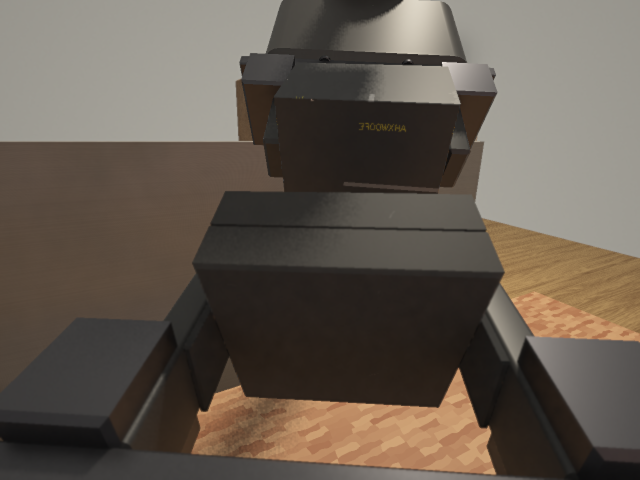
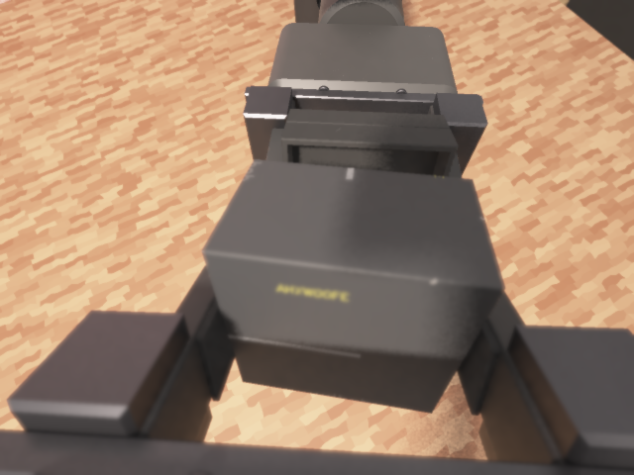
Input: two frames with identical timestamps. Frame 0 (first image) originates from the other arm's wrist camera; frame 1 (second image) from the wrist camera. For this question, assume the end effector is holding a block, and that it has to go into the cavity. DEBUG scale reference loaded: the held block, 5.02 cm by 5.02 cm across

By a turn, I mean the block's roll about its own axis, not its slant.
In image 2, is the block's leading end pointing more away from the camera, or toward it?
Away
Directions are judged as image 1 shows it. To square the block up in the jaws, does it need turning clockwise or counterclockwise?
Clockwise
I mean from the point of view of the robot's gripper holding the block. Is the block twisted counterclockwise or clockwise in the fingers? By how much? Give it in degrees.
Clockwise, 3°
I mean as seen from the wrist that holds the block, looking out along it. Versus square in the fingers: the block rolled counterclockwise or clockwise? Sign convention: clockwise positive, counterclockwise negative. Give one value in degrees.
3
